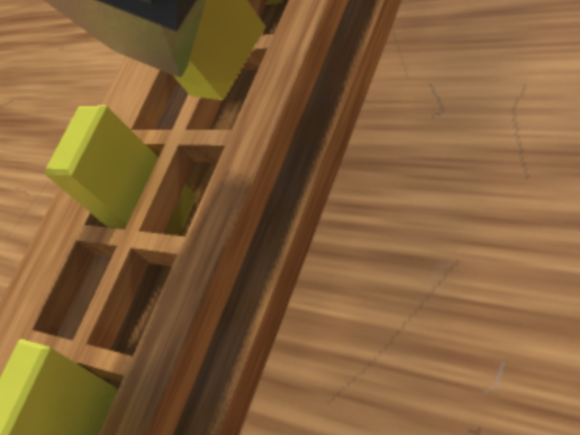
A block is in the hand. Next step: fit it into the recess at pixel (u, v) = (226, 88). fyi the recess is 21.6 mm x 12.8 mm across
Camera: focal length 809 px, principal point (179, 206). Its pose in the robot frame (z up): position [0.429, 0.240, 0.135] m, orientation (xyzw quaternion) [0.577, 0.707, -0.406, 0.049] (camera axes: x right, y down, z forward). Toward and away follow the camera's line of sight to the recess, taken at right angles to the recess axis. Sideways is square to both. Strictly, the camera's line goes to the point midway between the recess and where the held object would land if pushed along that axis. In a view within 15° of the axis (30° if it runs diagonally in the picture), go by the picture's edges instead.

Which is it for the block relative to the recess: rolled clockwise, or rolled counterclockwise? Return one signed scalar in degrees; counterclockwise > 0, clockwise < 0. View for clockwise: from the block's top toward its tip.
-8
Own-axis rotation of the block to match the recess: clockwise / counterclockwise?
counterclockwise
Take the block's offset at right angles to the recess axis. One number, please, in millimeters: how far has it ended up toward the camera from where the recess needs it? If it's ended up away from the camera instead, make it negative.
+16 mm
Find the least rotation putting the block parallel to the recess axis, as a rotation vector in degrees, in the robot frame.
[0, 0, 0]
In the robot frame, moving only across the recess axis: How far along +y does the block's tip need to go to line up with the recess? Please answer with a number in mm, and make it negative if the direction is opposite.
-14
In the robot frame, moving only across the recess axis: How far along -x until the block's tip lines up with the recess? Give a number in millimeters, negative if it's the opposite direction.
8
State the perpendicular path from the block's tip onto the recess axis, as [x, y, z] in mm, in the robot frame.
[-8.2, -13.9, 0.0]
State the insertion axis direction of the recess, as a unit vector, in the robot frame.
[0.00, 0.00, -1.00]
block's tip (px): (230, 64)
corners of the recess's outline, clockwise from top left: (221, 51), (267, 47), (232, 129), (185, 129)
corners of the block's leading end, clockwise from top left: (236, 32), (262, 33), (224, 98), (199, 95)
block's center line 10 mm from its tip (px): (203, 29)
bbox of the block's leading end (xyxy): [199, 32, 262, 98]
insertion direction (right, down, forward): [0.54, 0.52, 0.67]
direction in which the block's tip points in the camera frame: [0.54, 0.52, 0.67]
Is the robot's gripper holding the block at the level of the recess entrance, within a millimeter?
no
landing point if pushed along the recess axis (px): (270, 115)
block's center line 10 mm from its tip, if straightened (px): (203, 29)
